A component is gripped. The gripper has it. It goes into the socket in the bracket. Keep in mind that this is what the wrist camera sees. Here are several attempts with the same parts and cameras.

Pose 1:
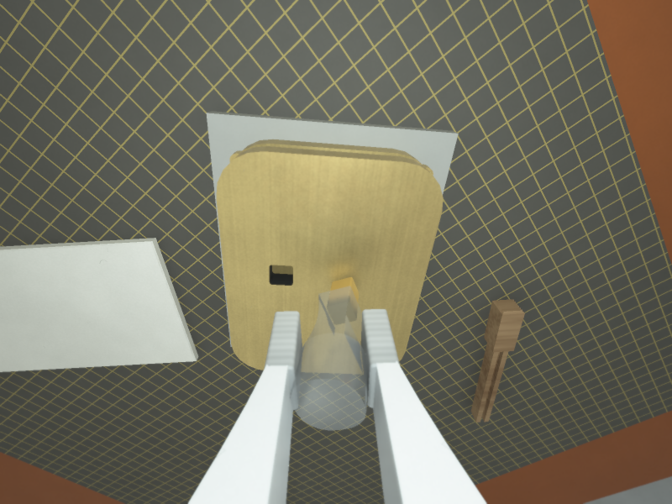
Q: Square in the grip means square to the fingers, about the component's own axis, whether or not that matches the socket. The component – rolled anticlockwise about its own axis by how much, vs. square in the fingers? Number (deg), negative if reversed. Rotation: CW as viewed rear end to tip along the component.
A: 20.4
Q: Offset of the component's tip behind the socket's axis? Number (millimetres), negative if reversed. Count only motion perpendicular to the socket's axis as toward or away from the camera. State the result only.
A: 3.5
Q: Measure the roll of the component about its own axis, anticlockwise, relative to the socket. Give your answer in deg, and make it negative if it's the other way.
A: 25.8
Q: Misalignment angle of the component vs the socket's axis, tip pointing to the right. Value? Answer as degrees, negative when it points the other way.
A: 8.2
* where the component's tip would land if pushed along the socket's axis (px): [345, 286]

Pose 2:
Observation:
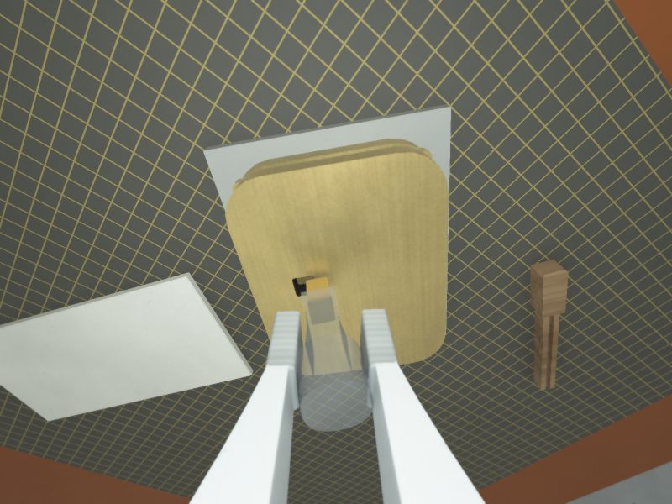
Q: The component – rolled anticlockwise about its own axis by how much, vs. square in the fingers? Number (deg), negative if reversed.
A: 6.8
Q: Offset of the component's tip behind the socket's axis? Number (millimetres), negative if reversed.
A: -1.4
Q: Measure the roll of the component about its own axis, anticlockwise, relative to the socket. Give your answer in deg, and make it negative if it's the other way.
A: -1.9
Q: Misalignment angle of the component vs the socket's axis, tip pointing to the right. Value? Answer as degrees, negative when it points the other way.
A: -6.5
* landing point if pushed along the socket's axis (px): [317, 283]

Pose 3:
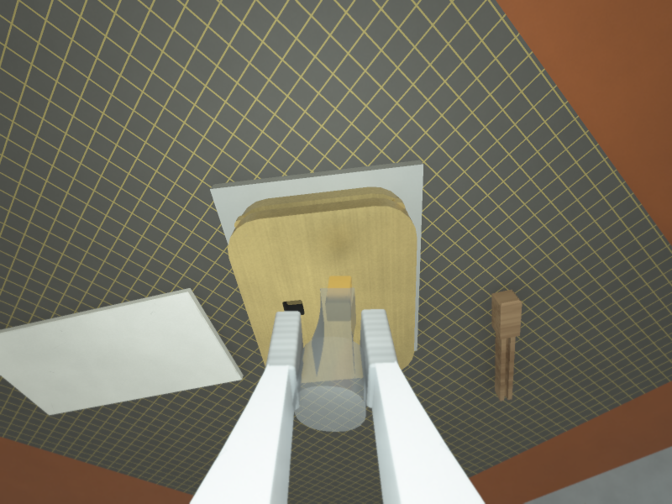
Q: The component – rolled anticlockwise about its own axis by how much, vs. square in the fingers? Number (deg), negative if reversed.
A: 3.4
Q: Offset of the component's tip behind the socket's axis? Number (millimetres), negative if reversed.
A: -22.9
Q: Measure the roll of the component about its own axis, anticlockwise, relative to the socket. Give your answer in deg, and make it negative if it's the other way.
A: -2.3
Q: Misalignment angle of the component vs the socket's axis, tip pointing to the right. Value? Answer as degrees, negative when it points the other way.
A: 5.5
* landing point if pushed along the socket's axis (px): [339, 266]

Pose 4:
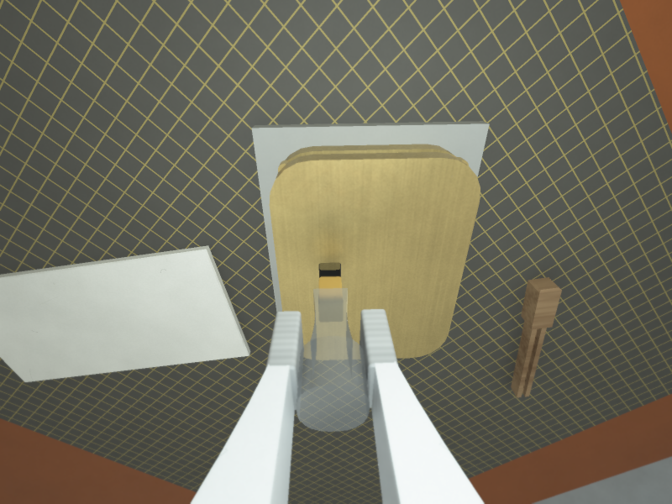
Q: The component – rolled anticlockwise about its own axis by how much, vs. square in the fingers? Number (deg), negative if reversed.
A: 0.0
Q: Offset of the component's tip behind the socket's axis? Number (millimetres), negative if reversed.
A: 0.0
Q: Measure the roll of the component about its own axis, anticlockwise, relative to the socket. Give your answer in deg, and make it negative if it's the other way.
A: 0.0
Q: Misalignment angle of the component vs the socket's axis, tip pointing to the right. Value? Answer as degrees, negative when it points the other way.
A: 0.0
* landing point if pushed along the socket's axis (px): [330, 271]

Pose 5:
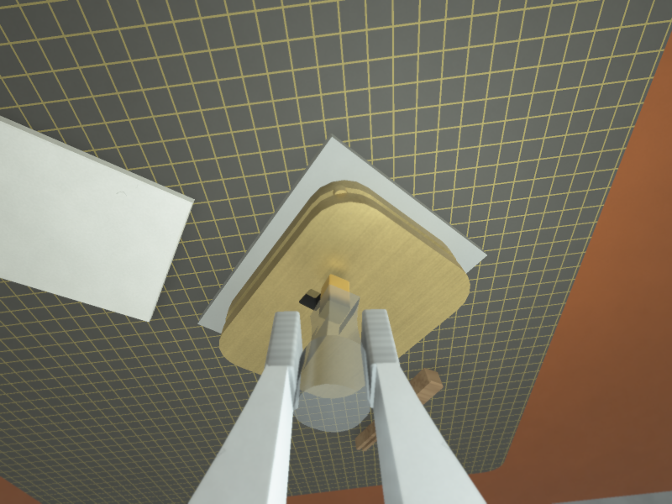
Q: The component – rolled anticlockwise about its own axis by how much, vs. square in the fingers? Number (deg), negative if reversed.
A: -26.9
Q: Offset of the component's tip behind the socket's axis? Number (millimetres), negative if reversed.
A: -8.7
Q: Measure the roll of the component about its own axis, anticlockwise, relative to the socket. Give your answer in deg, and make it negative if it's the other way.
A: 10.8
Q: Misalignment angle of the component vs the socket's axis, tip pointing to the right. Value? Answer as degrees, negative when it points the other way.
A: 5.0
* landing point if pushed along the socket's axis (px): [334, 281]

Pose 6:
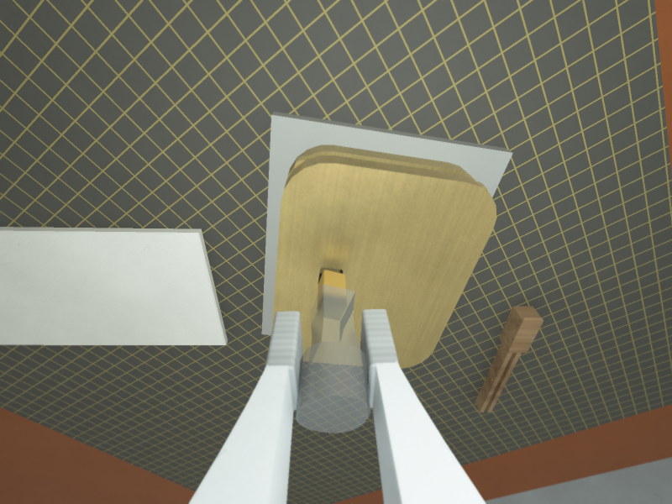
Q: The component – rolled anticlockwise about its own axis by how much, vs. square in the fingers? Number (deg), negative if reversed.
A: -18.8
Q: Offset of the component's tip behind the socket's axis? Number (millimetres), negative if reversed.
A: -2.2
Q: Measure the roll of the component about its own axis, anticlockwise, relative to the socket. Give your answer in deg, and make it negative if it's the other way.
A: -9.4
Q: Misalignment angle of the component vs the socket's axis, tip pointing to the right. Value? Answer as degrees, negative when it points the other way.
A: 0.3
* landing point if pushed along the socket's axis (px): [331, 273]

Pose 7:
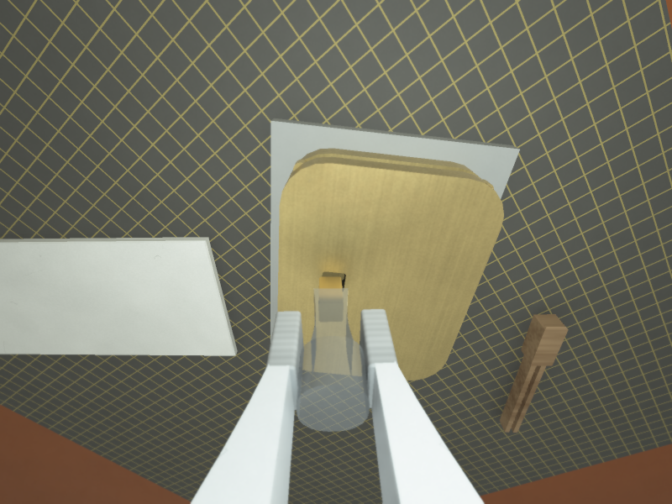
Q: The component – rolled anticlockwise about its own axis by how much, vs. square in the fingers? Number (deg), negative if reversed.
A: -1.2
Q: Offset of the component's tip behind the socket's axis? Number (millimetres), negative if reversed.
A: 0.7
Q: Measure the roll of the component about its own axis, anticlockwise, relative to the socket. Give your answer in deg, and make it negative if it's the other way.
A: 5.4
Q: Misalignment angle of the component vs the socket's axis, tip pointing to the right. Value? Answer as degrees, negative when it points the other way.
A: -3.2
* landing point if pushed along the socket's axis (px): [330, 283]
